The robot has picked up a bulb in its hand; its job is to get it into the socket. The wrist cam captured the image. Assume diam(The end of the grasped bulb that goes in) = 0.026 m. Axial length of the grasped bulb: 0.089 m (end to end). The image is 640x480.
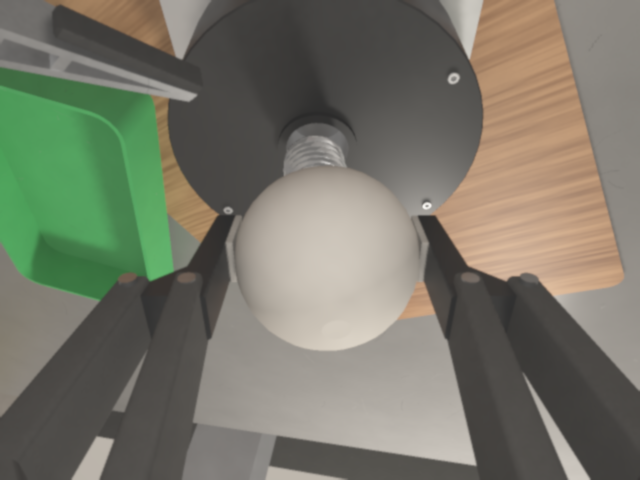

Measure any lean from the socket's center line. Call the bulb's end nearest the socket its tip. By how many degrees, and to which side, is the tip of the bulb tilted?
5° to the left
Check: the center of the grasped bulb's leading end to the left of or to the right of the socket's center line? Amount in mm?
Left, 1.6 mm
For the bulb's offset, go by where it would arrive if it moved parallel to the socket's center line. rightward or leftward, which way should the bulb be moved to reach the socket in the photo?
rightward
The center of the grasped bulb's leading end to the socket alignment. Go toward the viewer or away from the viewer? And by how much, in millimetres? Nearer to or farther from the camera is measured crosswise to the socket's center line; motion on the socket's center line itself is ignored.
Toward, 0.5 mm
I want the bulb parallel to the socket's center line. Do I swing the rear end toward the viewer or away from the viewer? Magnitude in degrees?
Away, 8°
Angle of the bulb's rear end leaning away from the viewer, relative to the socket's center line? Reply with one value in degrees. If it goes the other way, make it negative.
-8
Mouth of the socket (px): (317, 149)
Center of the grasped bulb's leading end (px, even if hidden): (313, 161)
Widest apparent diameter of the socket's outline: 62 px
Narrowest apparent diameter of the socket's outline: 50 px
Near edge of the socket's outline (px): (317, 123)
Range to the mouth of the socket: 19.5 cm
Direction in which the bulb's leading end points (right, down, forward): [-0.08, -0.66, 0.75]
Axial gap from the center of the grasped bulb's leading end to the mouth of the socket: 7.3 mm
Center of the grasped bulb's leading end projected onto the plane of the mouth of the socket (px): (313, 150)
